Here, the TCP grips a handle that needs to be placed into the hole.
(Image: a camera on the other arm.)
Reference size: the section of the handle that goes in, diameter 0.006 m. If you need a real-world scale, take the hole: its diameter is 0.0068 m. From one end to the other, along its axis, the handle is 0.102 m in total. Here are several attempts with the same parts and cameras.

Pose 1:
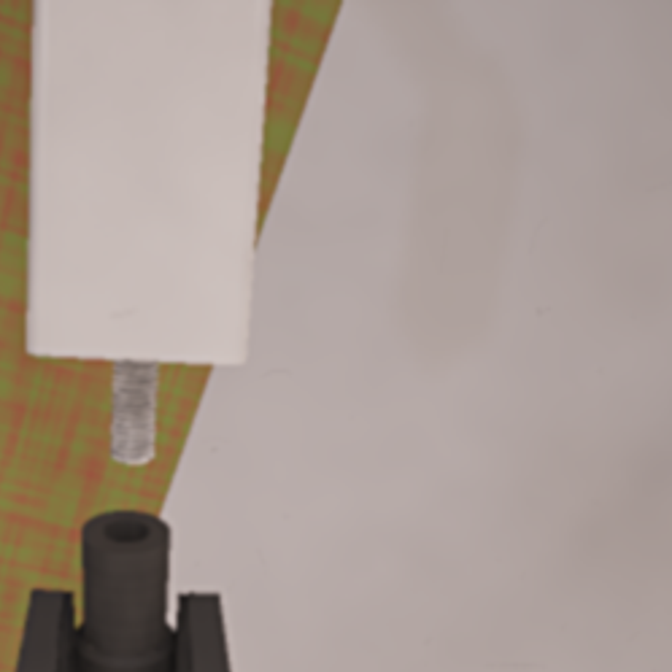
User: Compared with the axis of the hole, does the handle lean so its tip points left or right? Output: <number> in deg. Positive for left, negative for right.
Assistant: +2
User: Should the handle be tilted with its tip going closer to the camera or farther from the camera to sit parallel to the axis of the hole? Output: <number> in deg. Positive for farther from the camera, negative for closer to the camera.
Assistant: +3
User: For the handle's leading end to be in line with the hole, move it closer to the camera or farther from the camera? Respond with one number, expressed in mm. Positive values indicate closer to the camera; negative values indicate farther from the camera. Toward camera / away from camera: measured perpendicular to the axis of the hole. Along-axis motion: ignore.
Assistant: +1
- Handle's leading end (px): [131, 455]

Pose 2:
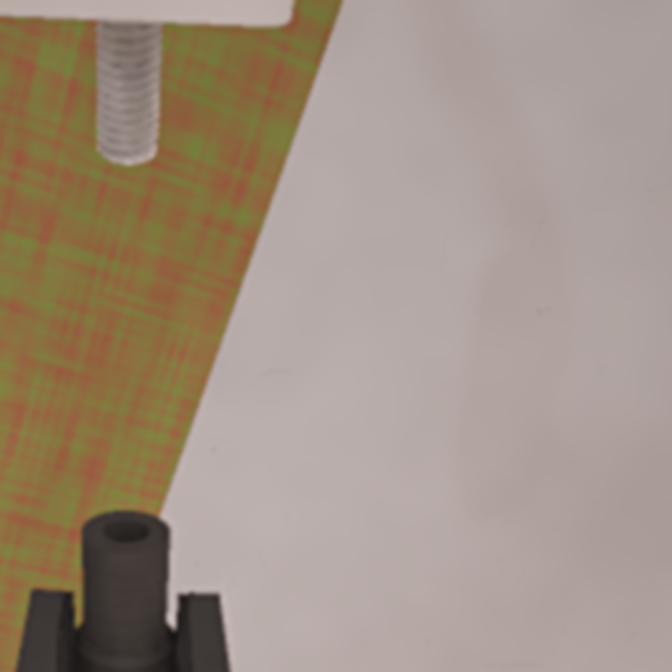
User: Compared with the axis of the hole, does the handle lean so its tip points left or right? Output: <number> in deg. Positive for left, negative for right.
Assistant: 0
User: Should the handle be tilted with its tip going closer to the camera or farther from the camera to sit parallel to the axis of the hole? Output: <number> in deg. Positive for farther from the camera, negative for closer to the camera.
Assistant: -21
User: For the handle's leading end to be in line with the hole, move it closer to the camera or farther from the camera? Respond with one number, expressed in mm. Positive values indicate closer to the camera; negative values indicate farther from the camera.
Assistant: -11
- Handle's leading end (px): [127, 149]

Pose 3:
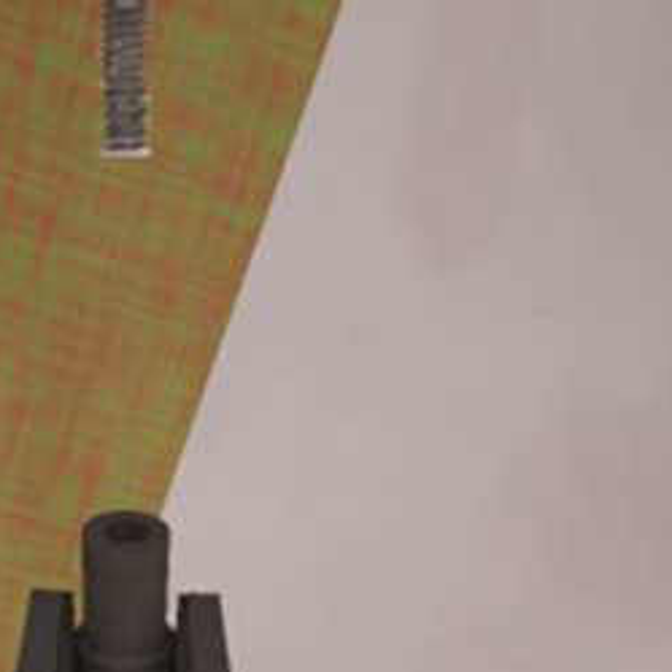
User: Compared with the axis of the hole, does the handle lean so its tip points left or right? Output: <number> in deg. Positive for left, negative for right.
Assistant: -2
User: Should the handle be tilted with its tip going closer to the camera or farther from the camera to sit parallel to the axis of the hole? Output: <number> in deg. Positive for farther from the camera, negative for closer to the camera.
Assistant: +4
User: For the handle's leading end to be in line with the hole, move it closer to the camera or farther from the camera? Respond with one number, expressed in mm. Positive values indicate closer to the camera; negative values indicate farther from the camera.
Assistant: +3
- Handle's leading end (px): [125, 154]

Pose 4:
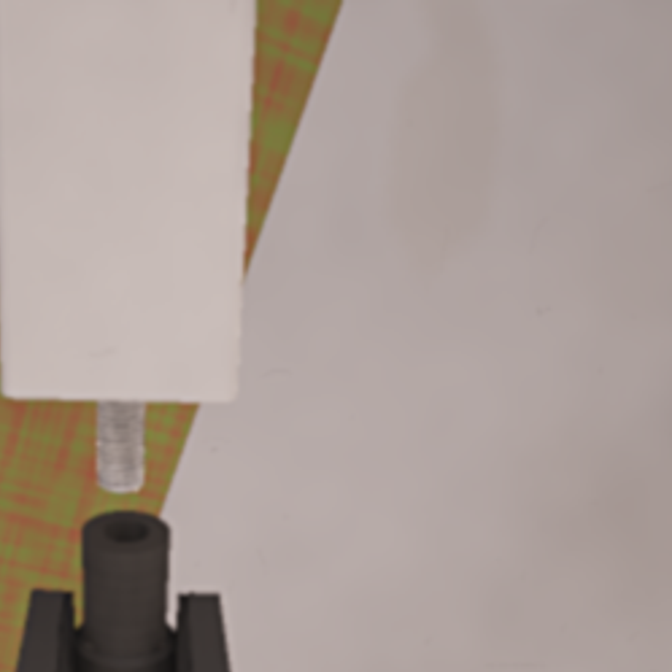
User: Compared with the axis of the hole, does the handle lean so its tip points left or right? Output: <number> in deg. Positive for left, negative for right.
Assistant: 0
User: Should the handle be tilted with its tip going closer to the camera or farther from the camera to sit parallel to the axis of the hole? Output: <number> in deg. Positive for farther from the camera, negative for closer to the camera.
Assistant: -2
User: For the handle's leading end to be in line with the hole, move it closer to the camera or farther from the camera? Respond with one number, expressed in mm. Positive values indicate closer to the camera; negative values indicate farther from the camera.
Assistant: -7
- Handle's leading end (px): [120, 481]

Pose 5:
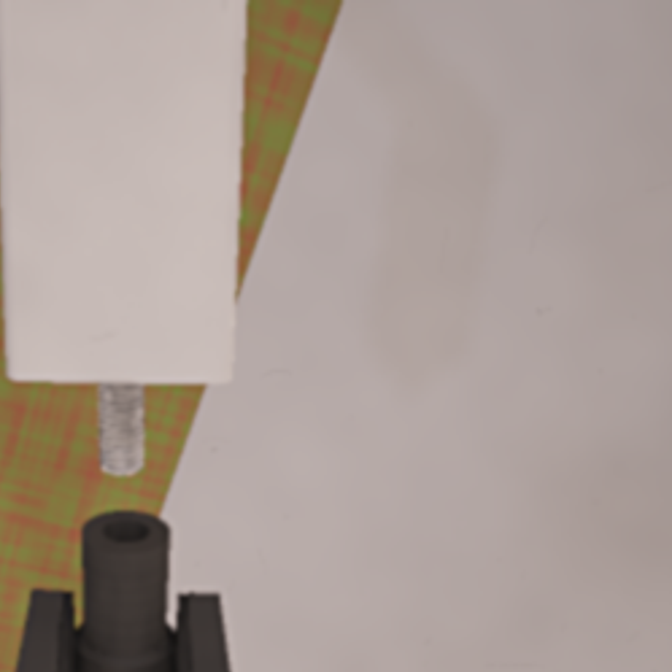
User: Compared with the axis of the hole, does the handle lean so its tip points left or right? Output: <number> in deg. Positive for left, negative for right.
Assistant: 0
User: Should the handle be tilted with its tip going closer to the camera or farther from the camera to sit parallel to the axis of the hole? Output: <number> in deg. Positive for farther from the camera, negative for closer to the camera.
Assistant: -2
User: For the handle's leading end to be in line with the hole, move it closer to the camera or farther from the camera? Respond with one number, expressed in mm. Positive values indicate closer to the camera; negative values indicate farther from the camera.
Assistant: -2
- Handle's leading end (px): [121, 465]

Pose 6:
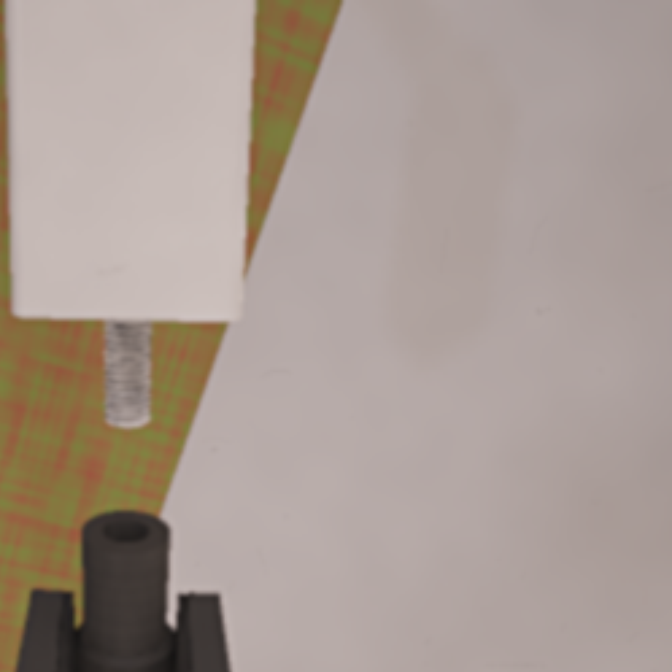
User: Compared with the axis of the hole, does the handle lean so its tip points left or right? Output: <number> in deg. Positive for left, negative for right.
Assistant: 0
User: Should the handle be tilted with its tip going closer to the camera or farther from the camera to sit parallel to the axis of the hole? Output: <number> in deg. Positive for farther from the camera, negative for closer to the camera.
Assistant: 0
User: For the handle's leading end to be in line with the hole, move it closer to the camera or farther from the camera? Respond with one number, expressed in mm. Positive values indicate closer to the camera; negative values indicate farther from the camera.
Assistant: 0
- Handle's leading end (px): [127, 419]

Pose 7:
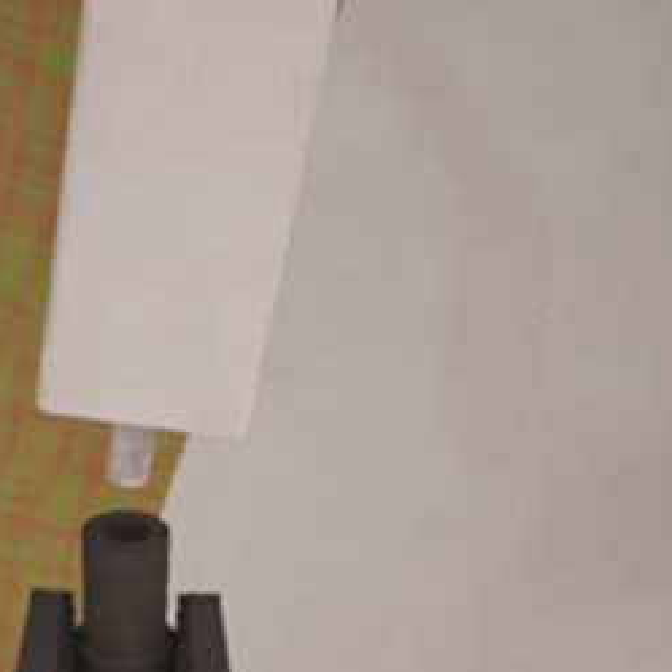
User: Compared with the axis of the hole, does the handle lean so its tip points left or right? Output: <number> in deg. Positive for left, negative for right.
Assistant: +7
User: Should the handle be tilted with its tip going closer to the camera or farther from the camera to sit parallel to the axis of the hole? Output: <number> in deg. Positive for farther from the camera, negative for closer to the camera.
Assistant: -10
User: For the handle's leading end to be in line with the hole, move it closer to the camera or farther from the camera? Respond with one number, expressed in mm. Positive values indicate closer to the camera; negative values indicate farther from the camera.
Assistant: +4
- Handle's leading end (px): [126, 475]

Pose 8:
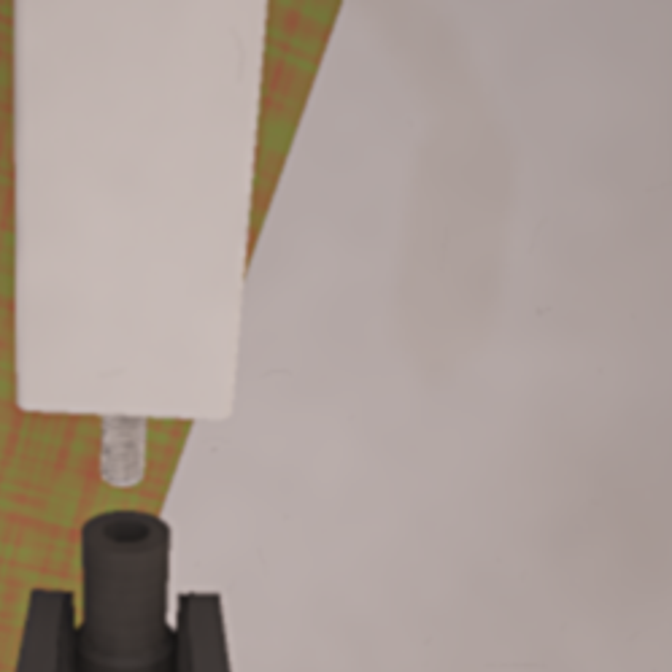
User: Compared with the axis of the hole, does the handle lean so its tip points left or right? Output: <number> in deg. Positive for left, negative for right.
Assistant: +2
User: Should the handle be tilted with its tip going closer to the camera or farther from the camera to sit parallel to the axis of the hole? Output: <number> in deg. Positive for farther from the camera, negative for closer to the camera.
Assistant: -8
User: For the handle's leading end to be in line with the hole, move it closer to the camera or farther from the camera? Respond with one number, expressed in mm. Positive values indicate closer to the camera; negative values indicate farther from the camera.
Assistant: +2
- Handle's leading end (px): [122, 474]
